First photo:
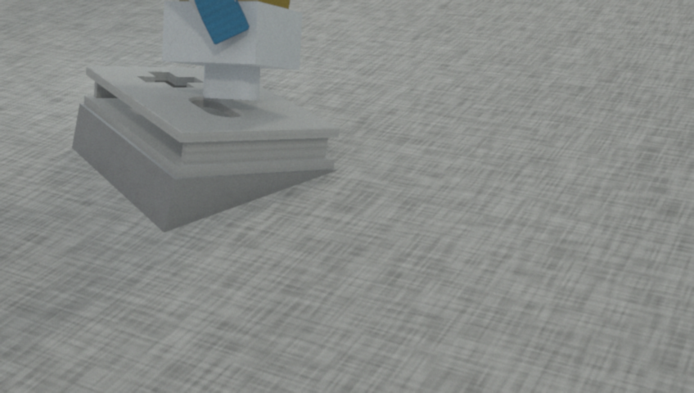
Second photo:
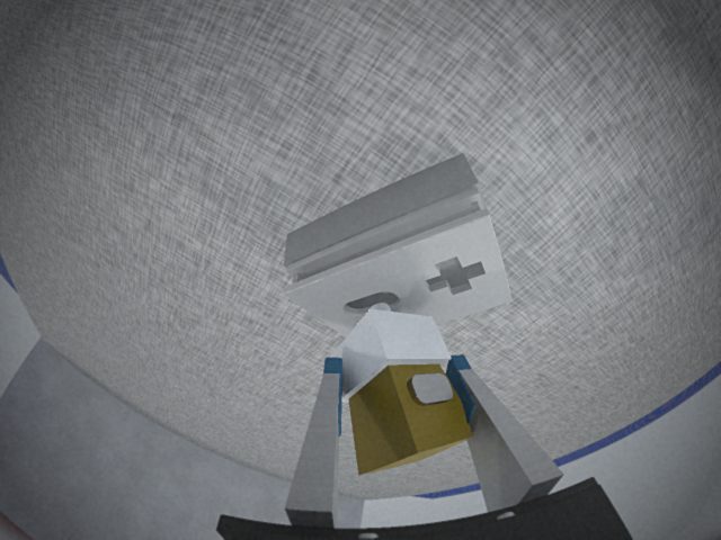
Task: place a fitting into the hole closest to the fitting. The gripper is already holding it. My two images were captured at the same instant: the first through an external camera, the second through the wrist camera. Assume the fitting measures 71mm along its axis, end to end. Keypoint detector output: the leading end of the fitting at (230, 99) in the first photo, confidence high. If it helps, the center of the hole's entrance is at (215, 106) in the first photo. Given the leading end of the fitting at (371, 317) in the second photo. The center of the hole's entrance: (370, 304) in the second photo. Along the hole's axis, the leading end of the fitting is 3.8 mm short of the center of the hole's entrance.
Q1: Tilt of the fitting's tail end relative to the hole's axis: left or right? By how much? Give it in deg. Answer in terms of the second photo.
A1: Right, 14°
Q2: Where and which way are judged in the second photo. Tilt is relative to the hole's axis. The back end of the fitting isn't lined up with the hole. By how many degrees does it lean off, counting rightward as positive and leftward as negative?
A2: +14°
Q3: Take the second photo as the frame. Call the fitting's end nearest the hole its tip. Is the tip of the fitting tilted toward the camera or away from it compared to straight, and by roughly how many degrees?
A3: Away from the camera, 4°
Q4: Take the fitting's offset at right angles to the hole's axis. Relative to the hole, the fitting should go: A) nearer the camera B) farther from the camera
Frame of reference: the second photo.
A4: A
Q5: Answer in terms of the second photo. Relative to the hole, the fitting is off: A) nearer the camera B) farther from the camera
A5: B
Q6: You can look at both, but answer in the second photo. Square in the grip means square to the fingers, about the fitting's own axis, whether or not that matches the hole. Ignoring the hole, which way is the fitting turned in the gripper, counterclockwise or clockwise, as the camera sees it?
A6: It's turned clockwise in the gripper.
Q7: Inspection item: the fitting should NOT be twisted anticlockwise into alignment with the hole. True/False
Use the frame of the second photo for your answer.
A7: True
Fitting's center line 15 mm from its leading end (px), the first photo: (232, 61)
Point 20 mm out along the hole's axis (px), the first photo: (221, 57)
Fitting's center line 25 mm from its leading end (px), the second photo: (386, 360)
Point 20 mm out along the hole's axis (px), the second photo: (371, 342)
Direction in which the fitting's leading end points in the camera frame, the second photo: [-0.24, -0.71, 0.66]
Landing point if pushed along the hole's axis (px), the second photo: (371, 310)
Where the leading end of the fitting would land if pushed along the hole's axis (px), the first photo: (229, 108)
